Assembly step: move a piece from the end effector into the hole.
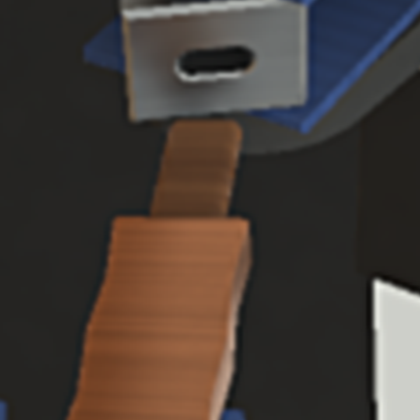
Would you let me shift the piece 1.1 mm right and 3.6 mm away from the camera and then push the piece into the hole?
Not yet. That move goes the wrong way. Tilt the piece's tail end 11° right, pivoting on its leading end. Twist it 2° clockwise, as seen from its tail end. Move the piece 1.1 mm right and 3.6 mm towards the camera. Then guide it straight in.
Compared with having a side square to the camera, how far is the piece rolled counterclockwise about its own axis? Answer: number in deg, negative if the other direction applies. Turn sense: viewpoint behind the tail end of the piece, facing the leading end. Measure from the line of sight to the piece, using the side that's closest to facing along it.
14
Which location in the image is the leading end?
(206, 130)
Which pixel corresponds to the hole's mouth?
(215, 62)
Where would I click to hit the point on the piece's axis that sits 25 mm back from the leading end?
(148, 401)
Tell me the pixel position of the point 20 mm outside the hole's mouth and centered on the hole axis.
(236, 260)
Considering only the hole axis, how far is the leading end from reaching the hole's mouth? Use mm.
2.5 mm
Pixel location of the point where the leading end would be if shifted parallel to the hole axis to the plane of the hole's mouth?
(203, 108)
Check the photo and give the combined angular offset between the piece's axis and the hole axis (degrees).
11°
